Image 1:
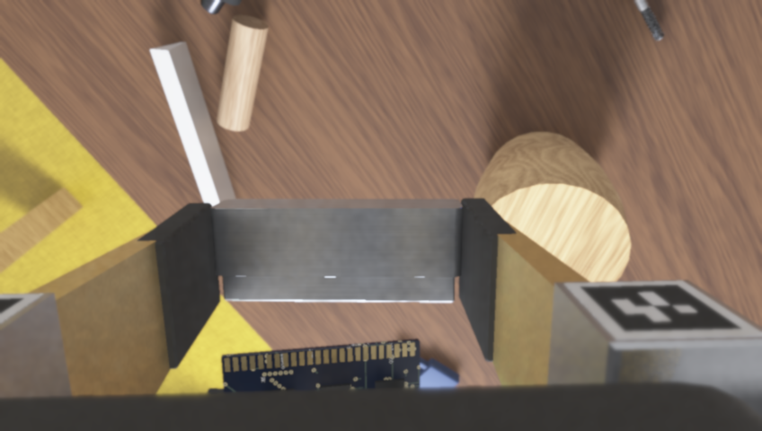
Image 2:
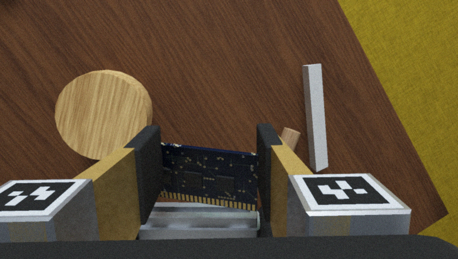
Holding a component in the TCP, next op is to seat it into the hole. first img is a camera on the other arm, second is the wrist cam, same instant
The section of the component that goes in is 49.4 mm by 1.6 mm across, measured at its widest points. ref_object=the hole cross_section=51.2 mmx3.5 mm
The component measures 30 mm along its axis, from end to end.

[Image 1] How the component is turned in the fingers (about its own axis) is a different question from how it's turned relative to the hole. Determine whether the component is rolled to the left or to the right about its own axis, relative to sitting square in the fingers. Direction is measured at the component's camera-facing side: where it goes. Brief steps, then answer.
Across its leading end, its midline runs from (223, 355) to (417, 339)
Square in the fingers, that would run from (228, 345) to (419, 349)
So it's rolled about 14° to the right
So: Right
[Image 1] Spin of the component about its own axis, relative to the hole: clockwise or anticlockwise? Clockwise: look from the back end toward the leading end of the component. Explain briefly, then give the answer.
Across its leading end, its midline runs from (223, 355) to (417, 339)
Matched to the hole, that would run from (227, 346) to (419, 347)
So it's rolled about 12° clockwise
So: Clockwise
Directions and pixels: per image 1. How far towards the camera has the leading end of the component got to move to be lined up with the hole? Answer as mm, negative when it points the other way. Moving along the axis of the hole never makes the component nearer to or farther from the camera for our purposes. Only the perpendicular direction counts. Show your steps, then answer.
Image 1: leading end at (322, 347), hole at (340, 294)
Image 2: leading end at (202, 202), hole at (197, 209)
Let g be the gap along the axis, d the offset away from image 1's camera, and s the offset to the right in image 1
s ≈ -4.8 mm
In image 1 it looks 12.8 mm out along the axis: 0.94 g - 0.34 d - 0.01 s = 12.8
In image 2 it looks 2.8 mm out along the axis: 0.71 g + 0.67 d + 0.22 s = 2.8
Solving: g = 11.3 mm, d = -6.2 mm
So: -6.2
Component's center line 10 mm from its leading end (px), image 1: (324, 383)
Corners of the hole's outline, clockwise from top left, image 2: (145, 206), (249, 207), (250, 212), (144, 211)
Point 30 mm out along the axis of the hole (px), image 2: (192, 160)
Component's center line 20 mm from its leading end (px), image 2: (199, 167)
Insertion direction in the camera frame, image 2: [0.01, 0.85, 0.53]
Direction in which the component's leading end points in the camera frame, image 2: [0.02, 0.85, 0.53]
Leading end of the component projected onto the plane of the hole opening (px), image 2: (203, 220)
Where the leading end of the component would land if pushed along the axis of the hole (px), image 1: (321, 304)
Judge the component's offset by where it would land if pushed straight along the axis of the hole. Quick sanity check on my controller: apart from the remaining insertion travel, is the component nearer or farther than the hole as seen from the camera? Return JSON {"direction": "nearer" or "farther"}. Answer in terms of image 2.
{"direction": "nearer"}
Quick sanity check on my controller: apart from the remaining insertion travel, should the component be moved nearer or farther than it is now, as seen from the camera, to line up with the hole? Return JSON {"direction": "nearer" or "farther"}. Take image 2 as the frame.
{"direction": "farther"}
